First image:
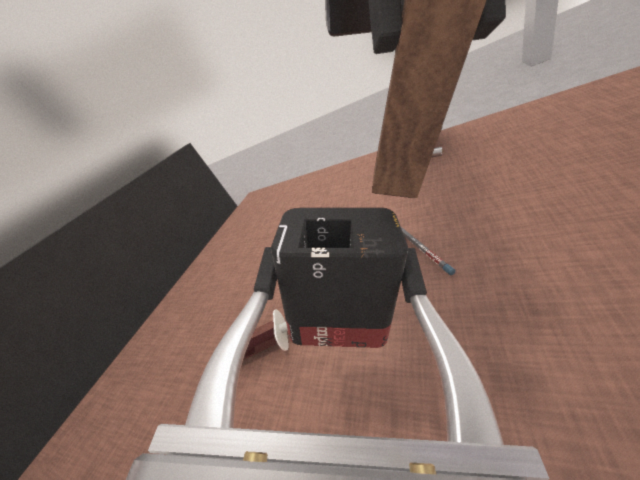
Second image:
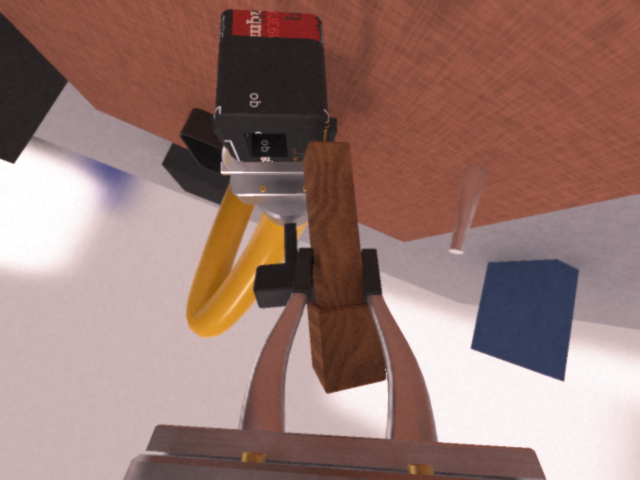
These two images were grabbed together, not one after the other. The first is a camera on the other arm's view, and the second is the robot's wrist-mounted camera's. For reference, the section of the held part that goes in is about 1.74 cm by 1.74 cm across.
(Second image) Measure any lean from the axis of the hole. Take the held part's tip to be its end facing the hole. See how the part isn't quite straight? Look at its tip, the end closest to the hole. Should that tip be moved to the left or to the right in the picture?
Right
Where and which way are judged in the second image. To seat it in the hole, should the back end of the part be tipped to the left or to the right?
left
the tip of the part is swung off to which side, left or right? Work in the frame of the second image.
left
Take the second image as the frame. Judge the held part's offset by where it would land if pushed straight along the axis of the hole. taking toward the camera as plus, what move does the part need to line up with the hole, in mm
-16.2 mm
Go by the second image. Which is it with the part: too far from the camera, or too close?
Too close to the camera, 16.2 mm.
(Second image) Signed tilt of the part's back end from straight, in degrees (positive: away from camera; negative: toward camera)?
+8°
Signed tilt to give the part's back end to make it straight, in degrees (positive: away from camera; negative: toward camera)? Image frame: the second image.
-8°
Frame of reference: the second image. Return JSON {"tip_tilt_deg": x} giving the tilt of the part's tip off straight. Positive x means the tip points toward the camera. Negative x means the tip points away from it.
{"tip_tilt_deg": 8}
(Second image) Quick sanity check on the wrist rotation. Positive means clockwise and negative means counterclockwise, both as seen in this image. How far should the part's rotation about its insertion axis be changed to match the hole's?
-8°
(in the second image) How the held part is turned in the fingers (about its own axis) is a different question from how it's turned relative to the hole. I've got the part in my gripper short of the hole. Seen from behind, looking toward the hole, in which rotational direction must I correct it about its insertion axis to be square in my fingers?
Counter-clockwise
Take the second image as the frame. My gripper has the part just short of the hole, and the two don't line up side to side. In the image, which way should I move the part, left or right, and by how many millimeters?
Left, 27.2 mm
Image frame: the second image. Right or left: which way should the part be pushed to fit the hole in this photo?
It should be pushed to the left.
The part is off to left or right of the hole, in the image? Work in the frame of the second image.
Right
